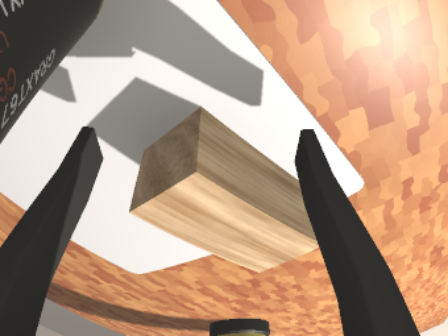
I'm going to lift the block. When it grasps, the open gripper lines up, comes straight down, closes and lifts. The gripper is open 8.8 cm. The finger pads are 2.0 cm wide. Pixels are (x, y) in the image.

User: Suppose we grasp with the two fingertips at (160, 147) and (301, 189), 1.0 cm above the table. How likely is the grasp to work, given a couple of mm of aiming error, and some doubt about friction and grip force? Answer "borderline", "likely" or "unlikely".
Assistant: unlikely
